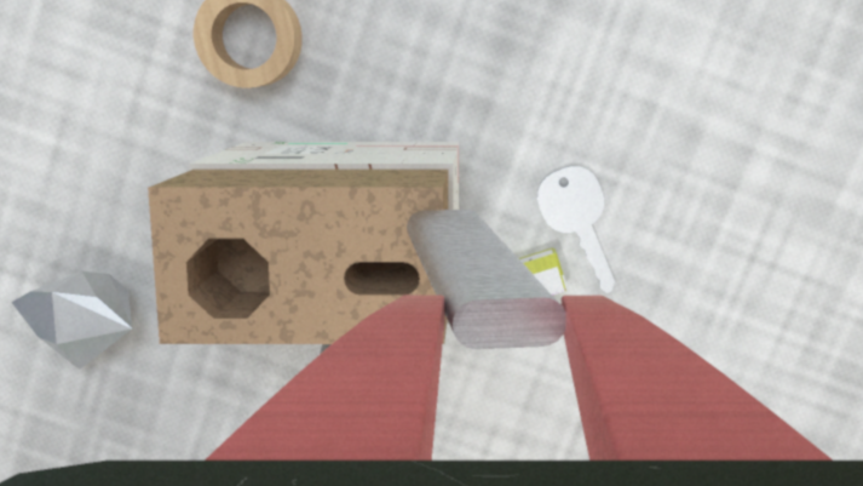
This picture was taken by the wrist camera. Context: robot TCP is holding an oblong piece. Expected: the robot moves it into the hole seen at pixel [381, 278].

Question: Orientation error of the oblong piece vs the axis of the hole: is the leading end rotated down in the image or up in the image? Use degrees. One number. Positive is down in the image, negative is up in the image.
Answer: -0.5
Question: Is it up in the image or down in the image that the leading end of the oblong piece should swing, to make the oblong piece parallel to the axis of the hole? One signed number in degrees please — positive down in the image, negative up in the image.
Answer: 0.5
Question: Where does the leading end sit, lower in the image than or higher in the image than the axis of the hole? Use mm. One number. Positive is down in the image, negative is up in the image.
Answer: -14.5
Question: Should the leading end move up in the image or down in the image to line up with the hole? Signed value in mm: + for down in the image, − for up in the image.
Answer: 14.5
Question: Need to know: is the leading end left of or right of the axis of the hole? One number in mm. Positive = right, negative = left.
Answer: 17.0
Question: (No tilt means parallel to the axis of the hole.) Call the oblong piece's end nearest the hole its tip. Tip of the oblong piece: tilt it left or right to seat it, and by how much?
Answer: Right by 8.4°
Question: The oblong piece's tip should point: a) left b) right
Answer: b
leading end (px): [444, 226]
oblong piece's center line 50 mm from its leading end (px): [471, 265]
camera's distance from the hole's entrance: 28.3 cm
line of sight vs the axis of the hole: 13.1 degrees
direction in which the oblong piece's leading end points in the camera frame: [-0.15, -0.24, 0.96]
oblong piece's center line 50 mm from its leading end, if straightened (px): [437, 263]
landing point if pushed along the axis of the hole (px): [445, 225]
